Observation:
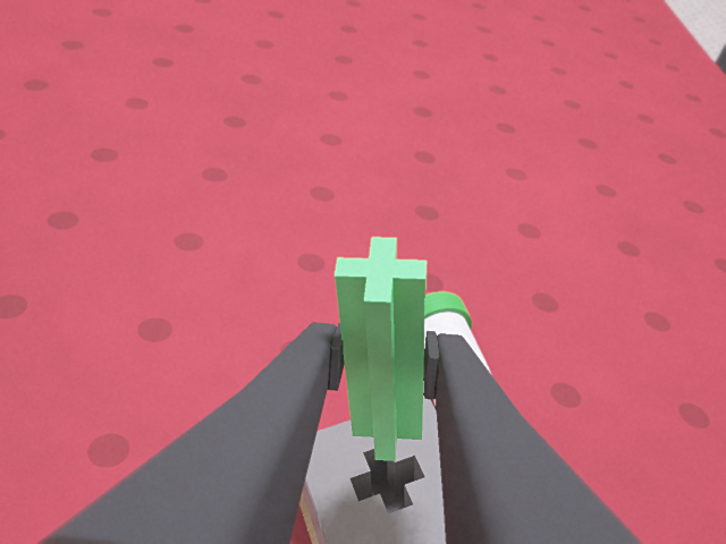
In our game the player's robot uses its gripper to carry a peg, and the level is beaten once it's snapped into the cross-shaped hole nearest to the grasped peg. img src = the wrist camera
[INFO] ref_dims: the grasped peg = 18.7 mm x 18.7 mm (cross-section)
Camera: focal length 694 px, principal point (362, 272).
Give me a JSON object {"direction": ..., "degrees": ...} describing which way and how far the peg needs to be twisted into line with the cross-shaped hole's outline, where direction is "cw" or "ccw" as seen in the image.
{"direction": "ccw", "degrees": 26}
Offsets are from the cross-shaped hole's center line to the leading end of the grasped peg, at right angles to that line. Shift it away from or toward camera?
Away
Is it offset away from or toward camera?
Toward
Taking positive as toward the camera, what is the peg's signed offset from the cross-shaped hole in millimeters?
+0.8 mm
